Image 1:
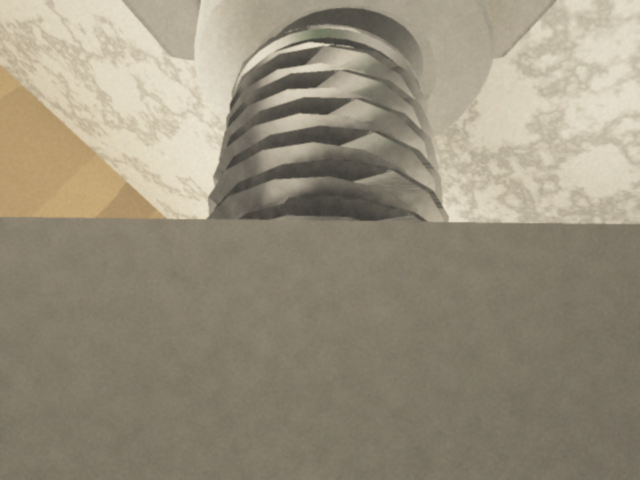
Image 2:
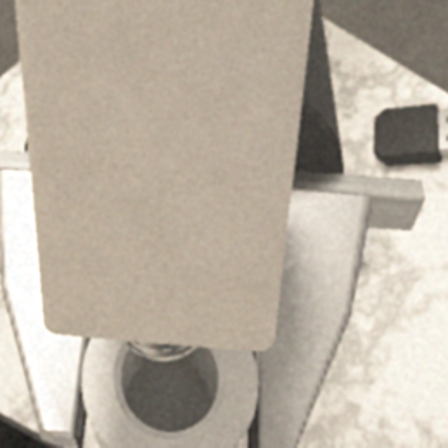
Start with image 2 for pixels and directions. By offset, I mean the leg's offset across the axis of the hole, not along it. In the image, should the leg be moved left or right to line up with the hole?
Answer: Right

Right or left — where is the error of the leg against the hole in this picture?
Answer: Left

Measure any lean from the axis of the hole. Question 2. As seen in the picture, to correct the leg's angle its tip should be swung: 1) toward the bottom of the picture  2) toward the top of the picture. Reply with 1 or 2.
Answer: 2

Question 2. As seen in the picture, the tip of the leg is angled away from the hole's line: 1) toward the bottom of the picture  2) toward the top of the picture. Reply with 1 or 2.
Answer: 1

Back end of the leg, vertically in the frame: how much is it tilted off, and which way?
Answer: 11°, up

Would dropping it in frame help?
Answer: Yes

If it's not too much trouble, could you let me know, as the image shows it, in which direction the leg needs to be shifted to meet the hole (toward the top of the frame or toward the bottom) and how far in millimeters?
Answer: Toward the bottom of the frame, 7 mm
